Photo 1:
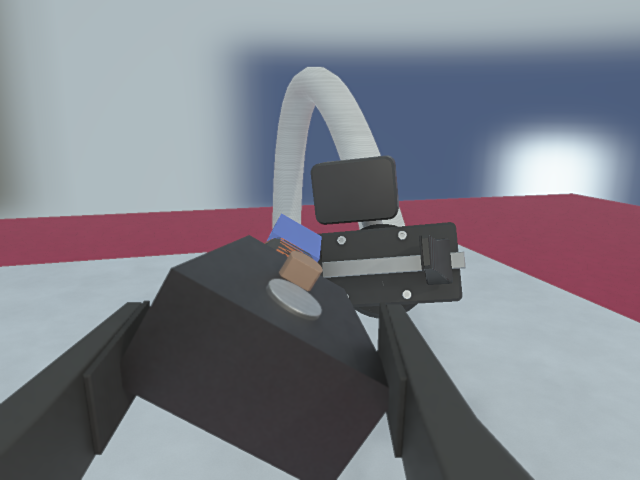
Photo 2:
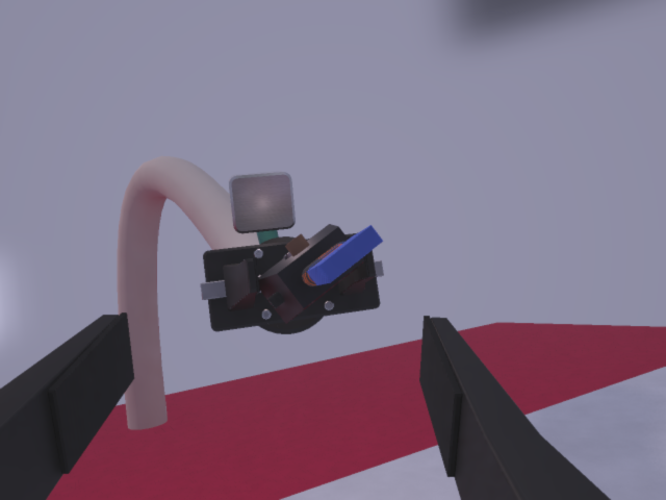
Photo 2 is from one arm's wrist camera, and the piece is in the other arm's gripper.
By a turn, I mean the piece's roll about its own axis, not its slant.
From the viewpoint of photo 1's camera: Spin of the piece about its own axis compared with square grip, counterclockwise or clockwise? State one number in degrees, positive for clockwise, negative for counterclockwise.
30
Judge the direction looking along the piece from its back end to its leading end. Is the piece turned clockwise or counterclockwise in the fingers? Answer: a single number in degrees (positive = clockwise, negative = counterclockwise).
30
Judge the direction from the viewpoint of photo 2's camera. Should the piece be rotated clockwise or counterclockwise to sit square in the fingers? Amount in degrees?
30° clockwise
